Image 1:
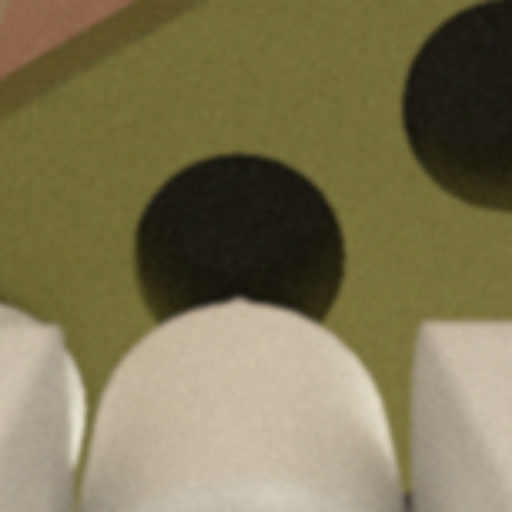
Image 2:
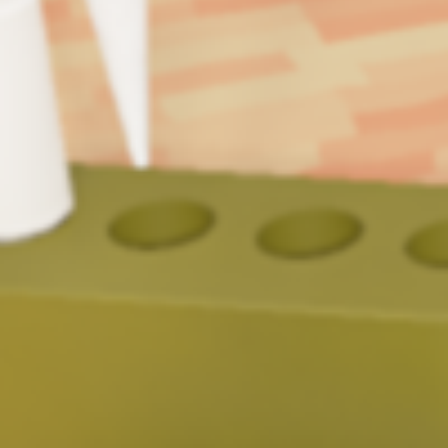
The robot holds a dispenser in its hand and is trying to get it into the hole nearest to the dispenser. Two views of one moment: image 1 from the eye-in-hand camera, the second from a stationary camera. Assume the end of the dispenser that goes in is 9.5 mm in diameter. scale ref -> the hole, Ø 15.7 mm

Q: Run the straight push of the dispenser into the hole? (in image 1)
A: Yes. It's lined up and straight, so slide it straight in.
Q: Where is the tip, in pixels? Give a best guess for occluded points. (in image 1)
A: [238, 312]
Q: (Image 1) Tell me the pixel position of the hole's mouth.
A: [238, 257]
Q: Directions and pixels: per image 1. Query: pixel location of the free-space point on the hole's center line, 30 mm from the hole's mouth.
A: [239, 353]
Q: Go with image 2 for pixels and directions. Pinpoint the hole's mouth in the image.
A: [161, 224]
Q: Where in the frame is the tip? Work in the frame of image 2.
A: [142, 163]
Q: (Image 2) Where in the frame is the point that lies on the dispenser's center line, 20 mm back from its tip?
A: [122, 38]
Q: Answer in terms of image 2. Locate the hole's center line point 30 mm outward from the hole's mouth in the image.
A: [133, 38]
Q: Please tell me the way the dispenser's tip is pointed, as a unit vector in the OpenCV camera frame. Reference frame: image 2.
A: [0.03, 0.88, 0.47]
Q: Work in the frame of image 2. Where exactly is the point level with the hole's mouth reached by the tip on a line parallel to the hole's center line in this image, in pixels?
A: [152, 229]
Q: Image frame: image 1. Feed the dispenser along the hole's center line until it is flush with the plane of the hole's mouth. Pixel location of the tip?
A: [238, 281]
